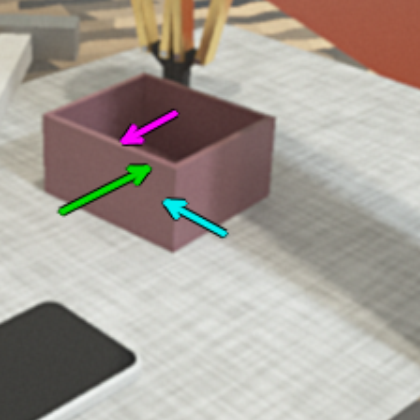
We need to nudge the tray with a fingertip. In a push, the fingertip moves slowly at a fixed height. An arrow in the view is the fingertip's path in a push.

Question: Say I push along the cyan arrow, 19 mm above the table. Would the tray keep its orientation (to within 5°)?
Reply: No.
